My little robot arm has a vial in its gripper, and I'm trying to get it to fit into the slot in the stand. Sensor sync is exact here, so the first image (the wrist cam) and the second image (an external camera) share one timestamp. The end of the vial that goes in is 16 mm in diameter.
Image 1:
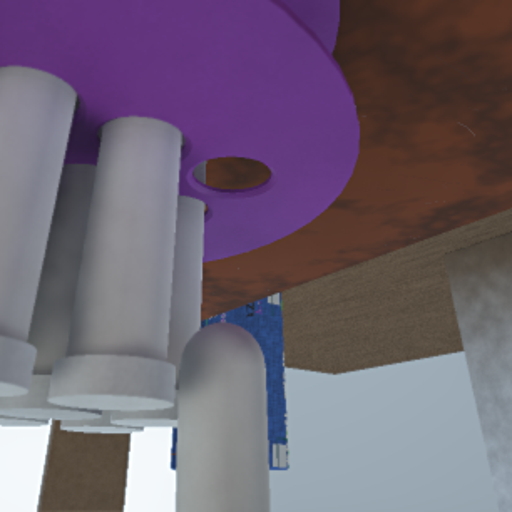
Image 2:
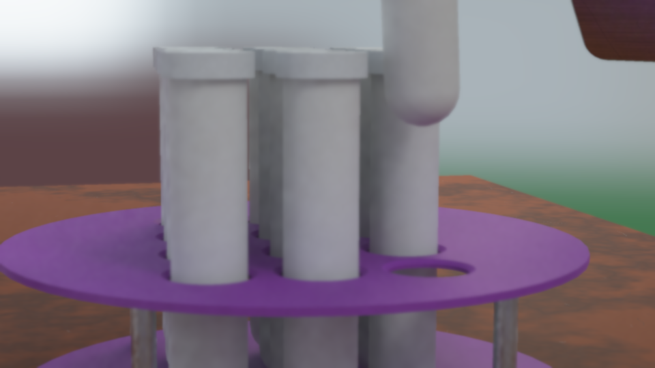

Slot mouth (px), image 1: [231, 179]
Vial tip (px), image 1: [222, 323]
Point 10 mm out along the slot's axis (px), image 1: [231, 220]
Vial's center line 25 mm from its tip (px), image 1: [222, 479]
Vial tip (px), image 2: [423, 125]
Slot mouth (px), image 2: [428, 267]
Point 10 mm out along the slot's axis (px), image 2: [429, 222]
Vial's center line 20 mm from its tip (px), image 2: [420, 31]
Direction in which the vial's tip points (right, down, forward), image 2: [0.05, 0.98, 0.21]
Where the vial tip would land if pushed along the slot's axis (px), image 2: [421, 267]
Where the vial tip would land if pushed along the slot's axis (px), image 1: [224, 179]

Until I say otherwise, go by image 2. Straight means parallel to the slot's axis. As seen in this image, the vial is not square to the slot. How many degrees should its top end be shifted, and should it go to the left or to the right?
3 degrees, to the right

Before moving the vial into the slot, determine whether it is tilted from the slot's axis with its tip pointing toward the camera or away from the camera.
Away

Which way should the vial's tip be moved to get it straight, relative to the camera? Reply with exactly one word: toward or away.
toward
